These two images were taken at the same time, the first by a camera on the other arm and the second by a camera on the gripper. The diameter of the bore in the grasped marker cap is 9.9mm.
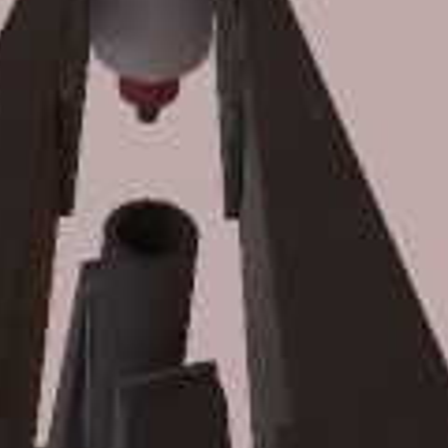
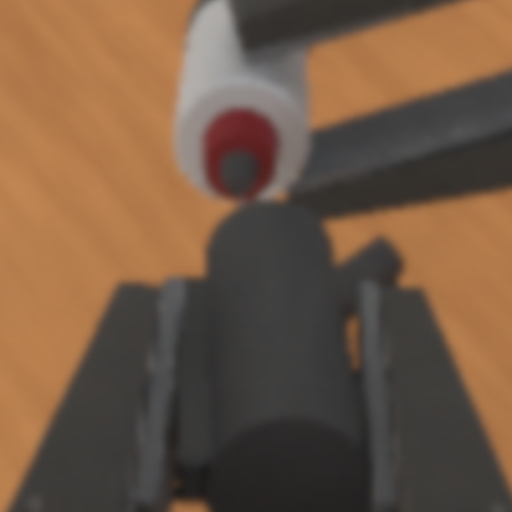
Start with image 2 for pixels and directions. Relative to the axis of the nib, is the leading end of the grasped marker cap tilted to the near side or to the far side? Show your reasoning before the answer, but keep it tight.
If it were straight, the grasped marker cap would be seen about 26° from end-on
It's seen about 23° from end-on
Its rear end leans 26 - 23 = 3° to the near side, so its leading end points to the far side
=> far side

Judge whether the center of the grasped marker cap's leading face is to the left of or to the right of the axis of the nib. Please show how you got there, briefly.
Leading end at (269, 258), nib at (238, 186)
Gap along the axis ≈ 17.2 mm
Pushed straight on, it lands at (270, 188)
Its miss has a component of 32.5 px right
Scale that way ≈ 8.99 px/mm
Offset = 32.5 / 8.99 = 3.6 mm
=> right

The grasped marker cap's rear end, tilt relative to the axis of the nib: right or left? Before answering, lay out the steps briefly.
Leading end at (269, 258)
30 mm back along its center line: (281, 396)
If it were straight, that would be at (265, 412)
The difference has a component of 14.6 px right
At about 11.43 px/mm, that's 14.6 / 11.43 = 1.3 mm
Its rear end leans asin(1.3 / 30) = 2° that way, so its leading end points left
=> right
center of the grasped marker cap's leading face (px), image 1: (151, 230)
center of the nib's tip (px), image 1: (147, 116)
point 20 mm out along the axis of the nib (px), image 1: (142, 226)
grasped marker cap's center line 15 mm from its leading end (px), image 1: (143, 313)
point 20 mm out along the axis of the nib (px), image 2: (233, 268)
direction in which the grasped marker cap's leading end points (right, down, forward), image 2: [-0.05, -0.27, 0.96]
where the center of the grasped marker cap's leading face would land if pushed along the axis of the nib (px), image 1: (155, 134)

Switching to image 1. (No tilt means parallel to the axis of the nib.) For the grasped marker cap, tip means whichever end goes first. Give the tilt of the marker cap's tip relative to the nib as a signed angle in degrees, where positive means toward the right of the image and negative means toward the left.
+2°

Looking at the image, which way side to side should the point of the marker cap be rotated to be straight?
Left

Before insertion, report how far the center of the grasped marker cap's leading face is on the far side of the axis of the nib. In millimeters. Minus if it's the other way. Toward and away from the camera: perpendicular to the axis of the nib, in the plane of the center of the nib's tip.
-3.4

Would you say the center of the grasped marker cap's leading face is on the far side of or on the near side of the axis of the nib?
near side

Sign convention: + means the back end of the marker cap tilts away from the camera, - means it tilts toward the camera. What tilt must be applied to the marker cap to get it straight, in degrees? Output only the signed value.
+3

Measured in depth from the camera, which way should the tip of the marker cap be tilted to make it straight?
Toward the camera
